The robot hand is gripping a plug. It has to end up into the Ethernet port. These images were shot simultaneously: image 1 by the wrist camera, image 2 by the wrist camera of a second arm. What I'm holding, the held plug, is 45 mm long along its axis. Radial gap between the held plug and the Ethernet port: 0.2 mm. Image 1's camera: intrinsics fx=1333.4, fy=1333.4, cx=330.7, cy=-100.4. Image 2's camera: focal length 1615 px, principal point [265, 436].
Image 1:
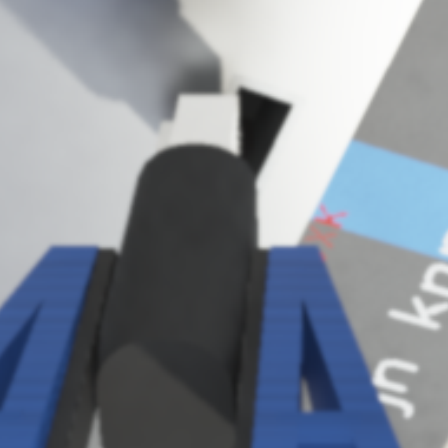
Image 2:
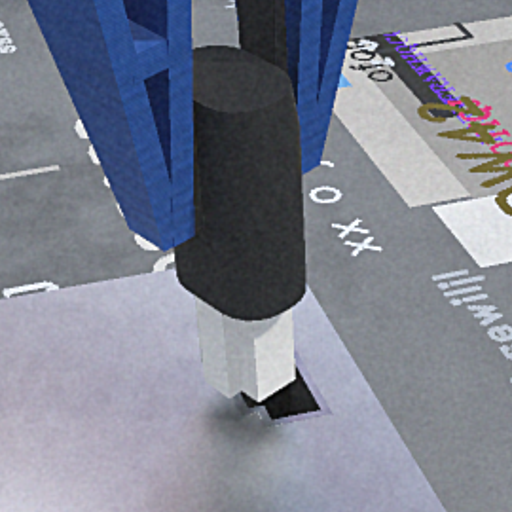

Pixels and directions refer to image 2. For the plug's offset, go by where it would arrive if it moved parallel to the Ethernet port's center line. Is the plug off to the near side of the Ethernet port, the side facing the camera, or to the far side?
near
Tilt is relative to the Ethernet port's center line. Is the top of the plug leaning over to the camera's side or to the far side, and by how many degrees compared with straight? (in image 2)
To the camera's side, 3 degrees.
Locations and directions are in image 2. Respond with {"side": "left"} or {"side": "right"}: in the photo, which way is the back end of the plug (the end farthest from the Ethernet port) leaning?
{"side": "left"}
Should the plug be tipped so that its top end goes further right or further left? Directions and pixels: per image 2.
right
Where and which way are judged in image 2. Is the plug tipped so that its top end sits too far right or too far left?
left
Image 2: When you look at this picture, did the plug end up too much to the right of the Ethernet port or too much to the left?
left
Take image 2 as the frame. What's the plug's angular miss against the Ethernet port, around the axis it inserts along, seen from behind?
24 degrees counterclockwise
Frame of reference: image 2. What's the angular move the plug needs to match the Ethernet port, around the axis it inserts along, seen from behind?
24 degrees clockwise
